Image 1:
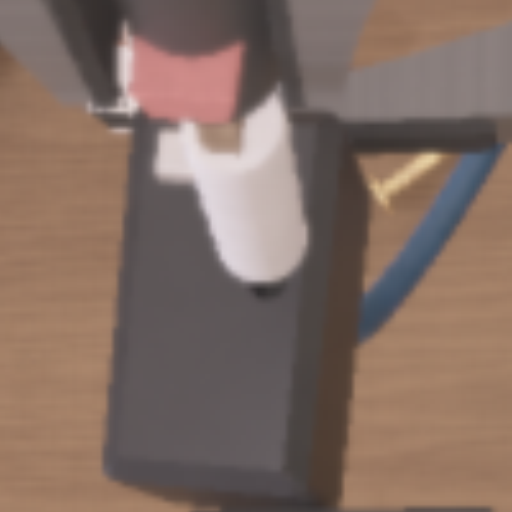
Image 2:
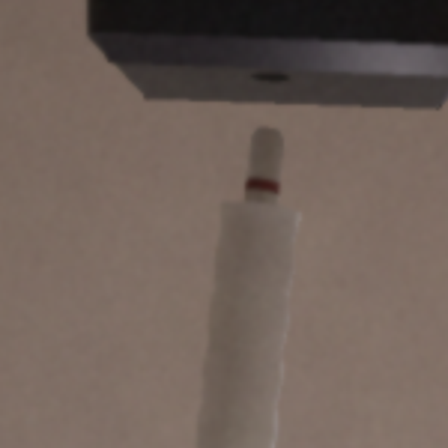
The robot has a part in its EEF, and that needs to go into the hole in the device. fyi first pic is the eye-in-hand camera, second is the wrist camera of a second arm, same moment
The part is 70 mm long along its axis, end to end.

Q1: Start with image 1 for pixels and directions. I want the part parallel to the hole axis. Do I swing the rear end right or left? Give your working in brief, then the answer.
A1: Tip at [269, 266]
50 mm back along its center line: [208, 29]
If it were straight, that would be at [138, 91]
The difference has a component of 69.1 px right
At about 14.11 px/mm, that's 69.1 / 14.11 = 4.9 mm
Its rear end leans asin(4.9 / 50) = 6° that way, so its tip points left
=> Left
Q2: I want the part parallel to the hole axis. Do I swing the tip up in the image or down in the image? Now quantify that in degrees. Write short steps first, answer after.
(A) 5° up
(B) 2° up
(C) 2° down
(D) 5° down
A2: Tip at [269, 266]
50 mm back along its center line: [208, 29]
If it were straight, that would be at [138, 91]
The difference has a component of 59.0 px up in the image
At about 14.89 px/mm, that's 59.0 / 14.89 = 4.0 mm
Its rear end leans asin(4.0 / 50) = 5° that way, so its tip points down in the image
=> A
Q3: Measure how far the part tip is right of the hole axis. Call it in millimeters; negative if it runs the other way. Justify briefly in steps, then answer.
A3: Tip at [269, 266], hole at [266, 279]
Gap along the axis ≈ 5.9 mm
Pushed straight in, it lands at [279, 279]
Its miss has a component of 12.8 px right
Scale that way ≈ 9.43 px/mm
Offset = 12.8 / 9.43 = 1.4 mm
=> +1.4
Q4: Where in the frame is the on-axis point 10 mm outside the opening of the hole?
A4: [248, 255]
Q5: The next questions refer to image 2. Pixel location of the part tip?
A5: [268, 130]
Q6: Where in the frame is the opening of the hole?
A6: [270, 77]
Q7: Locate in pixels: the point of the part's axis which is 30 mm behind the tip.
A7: [238, 412]
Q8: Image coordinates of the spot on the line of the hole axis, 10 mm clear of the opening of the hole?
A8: [269, 171]
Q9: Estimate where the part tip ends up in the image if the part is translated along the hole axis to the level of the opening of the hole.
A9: [269, 74]
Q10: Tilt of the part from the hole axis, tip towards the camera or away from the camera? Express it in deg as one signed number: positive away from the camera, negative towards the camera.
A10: +5
